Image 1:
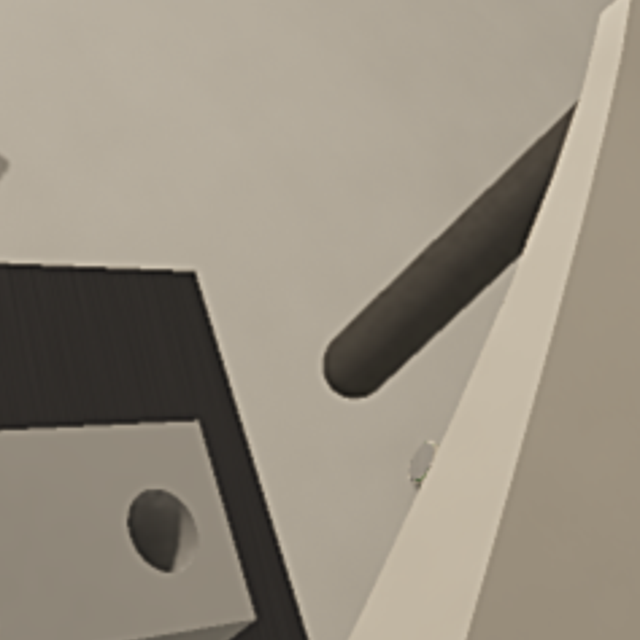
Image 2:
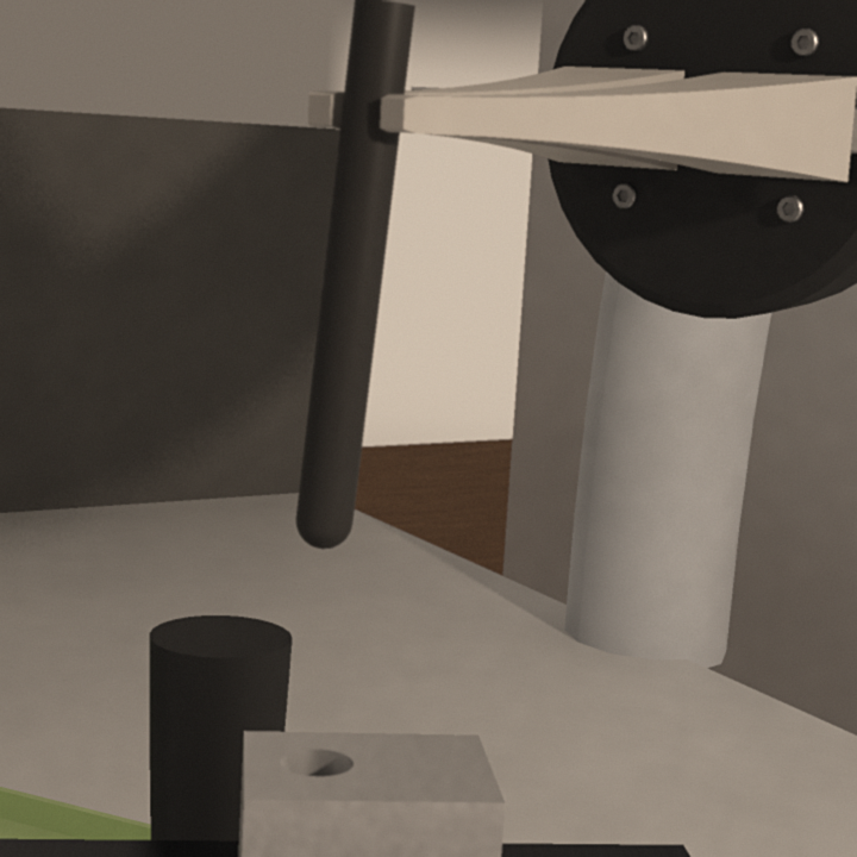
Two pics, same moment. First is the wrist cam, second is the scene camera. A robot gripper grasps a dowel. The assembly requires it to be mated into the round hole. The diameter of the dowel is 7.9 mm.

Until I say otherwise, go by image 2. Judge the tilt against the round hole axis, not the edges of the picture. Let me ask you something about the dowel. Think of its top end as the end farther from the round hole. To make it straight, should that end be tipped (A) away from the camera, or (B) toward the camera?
A

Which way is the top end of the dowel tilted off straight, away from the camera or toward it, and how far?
Toward the camera, 2 degrees

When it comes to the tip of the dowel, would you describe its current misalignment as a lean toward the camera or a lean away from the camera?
Away

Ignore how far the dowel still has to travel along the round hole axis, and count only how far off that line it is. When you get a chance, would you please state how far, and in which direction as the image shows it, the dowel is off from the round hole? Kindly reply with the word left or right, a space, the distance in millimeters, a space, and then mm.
left 0.9 mm

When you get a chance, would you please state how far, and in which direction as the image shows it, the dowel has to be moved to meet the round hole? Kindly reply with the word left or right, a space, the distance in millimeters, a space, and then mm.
right 0.9 mm

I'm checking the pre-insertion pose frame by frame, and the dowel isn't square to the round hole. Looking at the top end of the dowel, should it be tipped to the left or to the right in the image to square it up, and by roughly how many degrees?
To the left, about 4°

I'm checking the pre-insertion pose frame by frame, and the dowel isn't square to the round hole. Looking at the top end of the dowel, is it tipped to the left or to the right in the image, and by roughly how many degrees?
To the right, about 4°

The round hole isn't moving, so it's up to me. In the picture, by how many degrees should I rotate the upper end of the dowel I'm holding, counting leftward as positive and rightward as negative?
4°

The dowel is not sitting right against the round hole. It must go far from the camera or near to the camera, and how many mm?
Far from the camera, by 1.1 mm.
